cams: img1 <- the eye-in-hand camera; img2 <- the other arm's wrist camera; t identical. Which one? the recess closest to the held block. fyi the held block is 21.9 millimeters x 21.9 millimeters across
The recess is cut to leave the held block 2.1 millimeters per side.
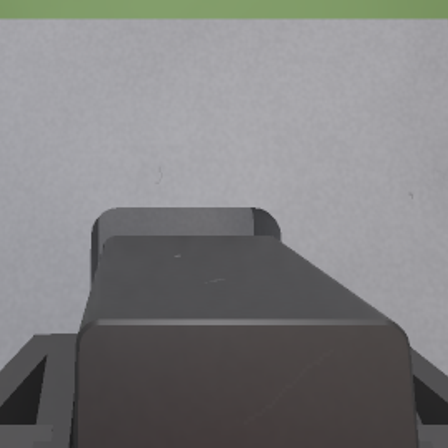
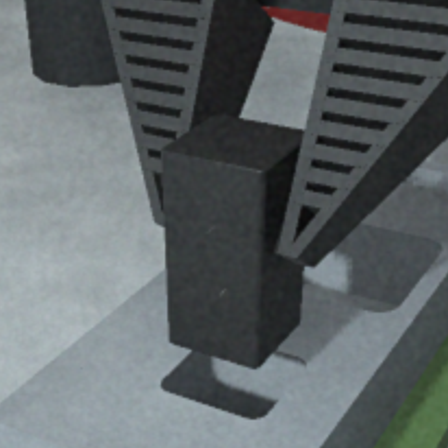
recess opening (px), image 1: [187, 311]
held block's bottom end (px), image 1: [193, 333]
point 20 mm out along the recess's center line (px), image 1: [201, 354]
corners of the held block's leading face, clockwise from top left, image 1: [102, 235], [281, 235], [291, 438], [100, 438]
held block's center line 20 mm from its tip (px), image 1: [211, 391]
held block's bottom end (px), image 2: [235, 332]
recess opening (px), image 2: [234, 374]
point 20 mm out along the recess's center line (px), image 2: [235, 296]
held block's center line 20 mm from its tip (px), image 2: [236, 248]
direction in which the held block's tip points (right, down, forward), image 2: [0.02, 0.78, 0.62]
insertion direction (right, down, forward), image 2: [0.02, 0.78, 0.62]
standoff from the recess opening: 11 mm
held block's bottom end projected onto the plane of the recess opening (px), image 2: [234, 374]
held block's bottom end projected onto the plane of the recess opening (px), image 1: [187, 311]
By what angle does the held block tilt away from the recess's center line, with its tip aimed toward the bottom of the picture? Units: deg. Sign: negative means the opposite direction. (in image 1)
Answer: 0
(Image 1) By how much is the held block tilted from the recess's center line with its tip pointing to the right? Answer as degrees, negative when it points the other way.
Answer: 0
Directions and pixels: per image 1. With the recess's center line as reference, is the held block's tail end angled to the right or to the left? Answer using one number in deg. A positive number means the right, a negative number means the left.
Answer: 0
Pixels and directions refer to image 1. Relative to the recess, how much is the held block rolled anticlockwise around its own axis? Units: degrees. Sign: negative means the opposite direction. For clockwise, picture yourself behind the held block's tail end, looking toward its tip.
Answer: 0
